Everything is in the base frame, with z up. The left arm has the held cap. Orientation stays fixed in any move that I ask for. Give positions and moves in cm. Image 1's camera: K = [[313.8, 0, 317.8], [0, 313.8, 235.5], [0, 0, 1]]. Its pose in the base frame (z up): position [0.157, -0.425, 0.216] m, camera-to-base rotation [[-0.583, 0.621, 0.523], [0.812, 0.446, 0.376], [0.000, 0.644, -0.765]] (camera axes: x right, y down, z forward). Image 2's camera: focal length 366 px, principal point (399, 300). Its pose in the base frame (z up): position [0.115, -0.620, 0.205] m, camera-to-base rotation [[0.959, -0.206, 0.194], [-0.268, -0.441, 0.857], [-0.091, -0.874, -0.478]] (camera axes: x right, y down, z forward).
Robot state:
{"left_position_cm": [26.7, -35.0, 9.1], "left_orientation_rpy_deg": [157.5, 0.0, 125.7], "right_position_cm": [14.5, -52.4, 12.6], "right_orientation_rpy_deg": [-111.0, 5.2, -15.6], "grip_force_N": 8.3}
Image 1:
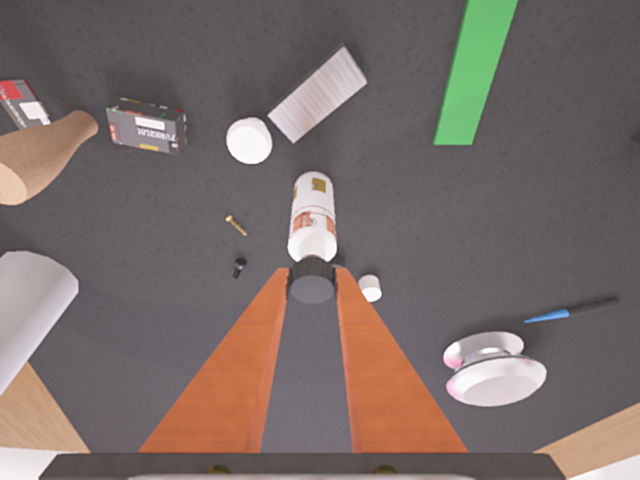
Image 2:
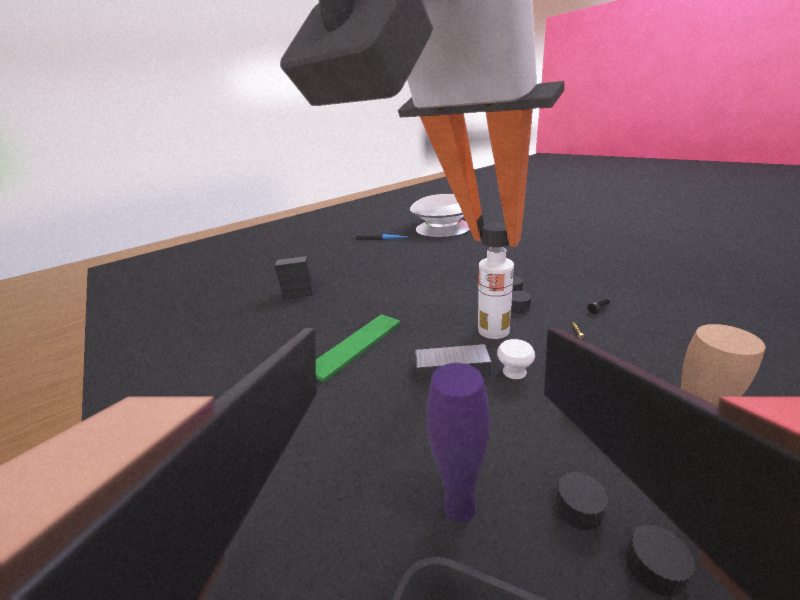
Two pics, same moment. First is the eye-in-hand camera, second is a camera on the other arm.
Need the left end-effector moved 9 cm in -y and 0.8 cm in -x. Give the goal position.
[25.9, -44.0, 9.1]
